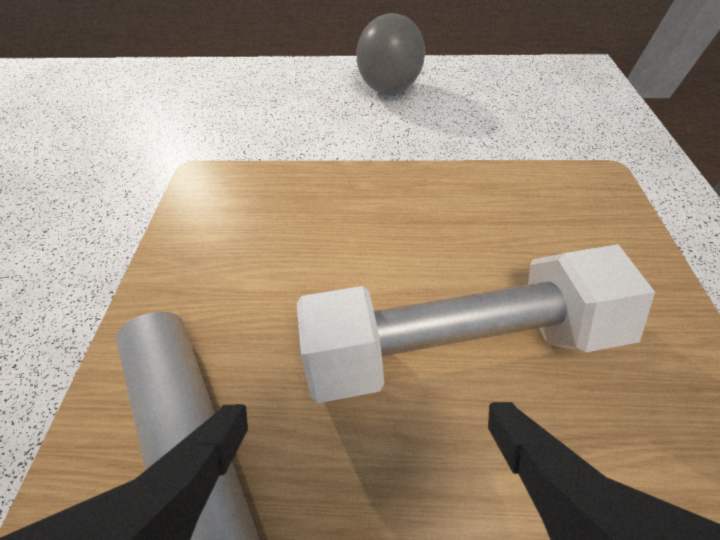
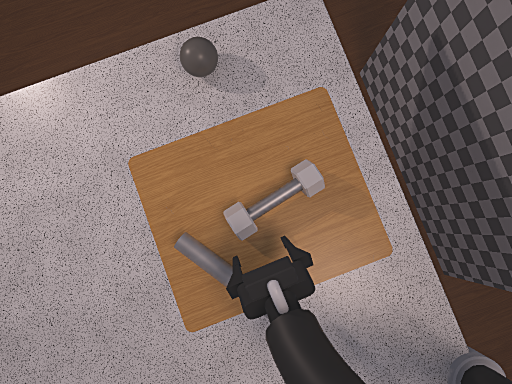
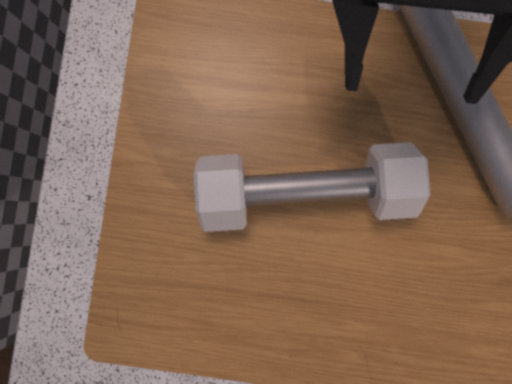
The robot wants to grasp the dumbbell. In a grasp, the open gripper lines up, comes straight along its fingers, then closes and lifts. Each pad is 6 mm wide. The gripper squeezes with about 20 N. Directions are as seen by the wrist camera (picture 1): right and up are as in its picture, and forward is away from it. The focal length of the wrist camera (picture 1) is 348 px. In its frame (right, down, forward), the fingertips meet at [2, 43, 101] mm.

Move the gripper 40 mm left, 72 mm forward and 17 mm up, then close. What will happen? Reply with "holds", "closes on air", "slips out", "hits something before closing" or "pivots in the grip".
hits something before closing

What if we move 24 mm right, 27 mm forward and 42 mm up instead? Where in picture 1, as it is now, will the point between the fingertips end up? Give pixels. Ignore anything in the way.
[430, 272]

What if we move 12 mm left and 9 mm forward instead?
[328, 405]

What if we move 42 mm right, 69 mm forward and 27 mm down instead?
[450, 412]

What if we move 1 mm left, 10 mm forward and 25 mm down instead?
[364, 480]

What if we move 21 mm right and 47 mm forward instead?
[415, 370]

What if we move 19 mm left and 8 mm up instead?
[302, 389]

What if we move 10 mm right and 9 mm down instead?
[402, 446]

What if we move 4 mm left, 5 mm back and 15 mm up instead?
[352, 370]
